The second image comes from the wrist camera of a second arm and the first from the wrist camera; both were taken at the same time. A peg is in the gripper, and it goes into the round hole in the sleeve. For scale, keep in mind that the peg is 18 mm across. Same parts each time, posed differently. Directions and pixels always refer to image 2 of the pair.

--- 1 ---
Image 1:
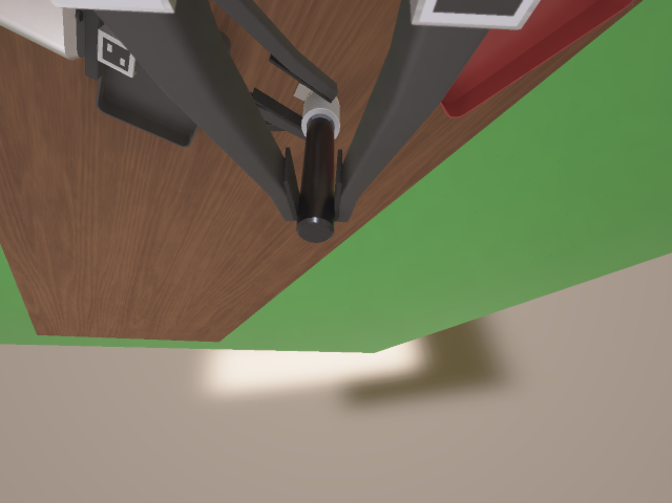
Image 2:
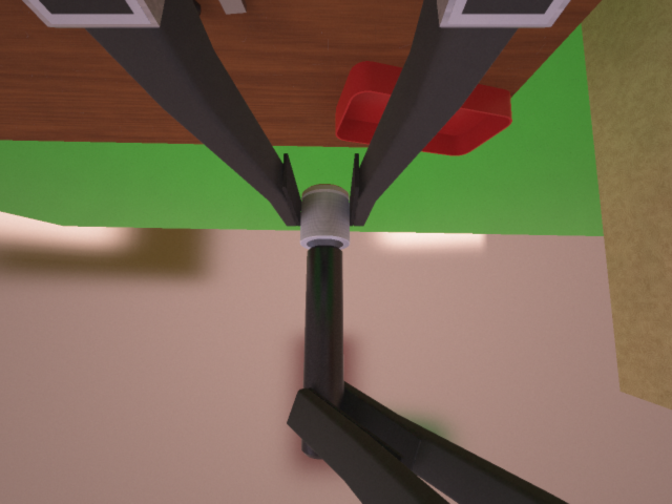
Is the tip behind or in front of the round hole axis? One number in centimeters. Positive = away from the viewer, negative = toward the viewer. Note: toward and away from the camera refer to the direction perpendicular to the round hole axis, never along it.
0.00
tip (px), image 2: [324, 249]

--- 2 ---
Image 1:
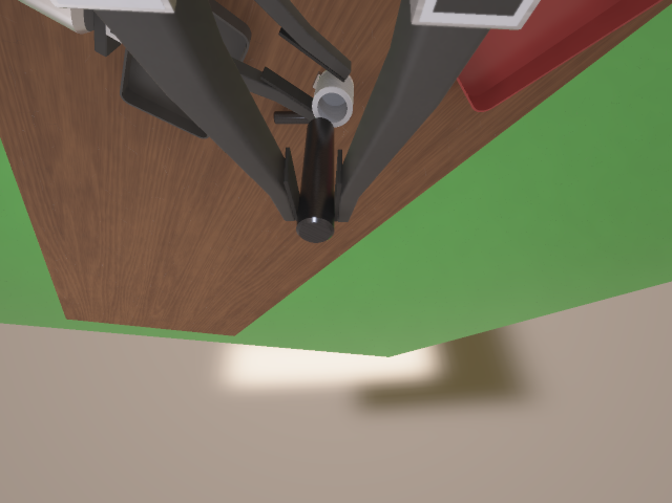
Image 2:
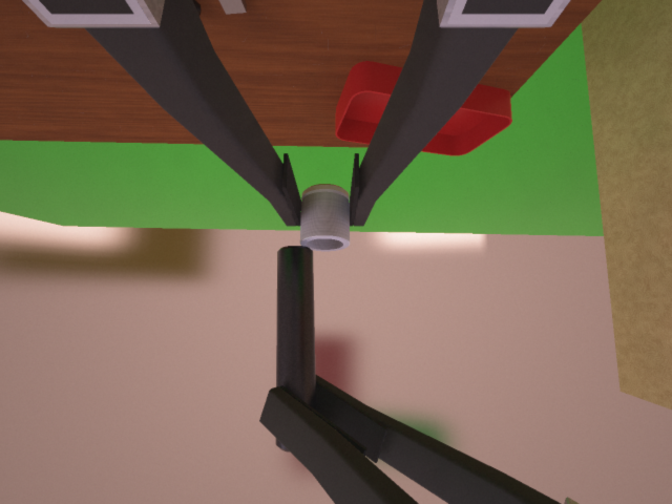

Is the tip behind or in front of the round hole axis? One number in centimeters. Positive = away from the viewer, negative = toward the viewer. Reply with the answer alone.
0.24
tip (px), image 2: [295, 249]

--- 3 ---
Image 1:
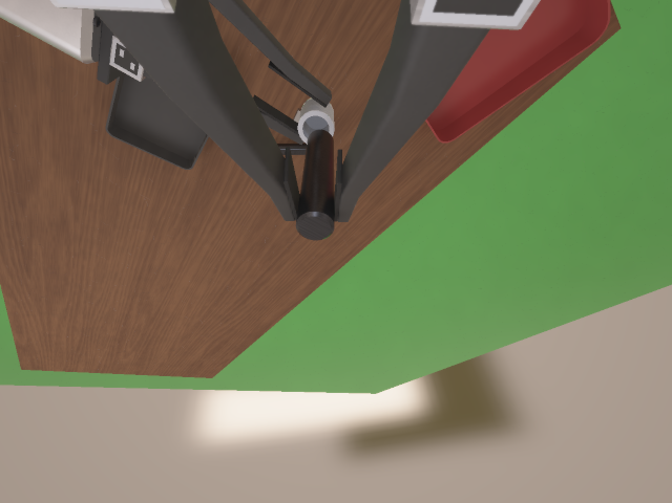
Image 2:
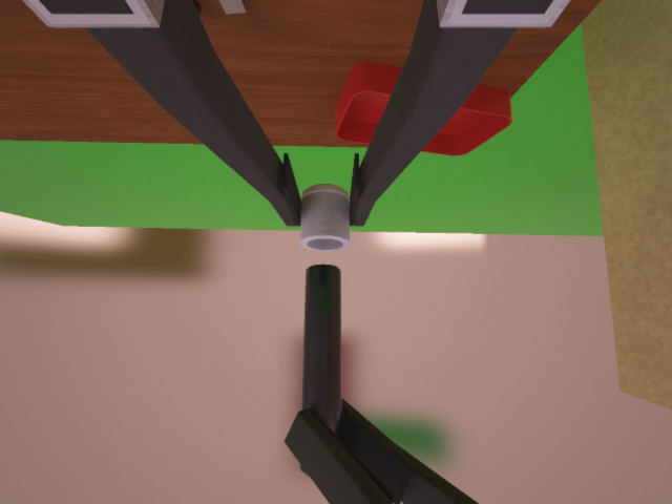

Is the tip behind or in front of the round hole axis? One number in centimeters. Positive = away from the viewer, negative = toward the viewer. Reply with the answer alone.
0.49
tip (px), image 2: [323, 267]
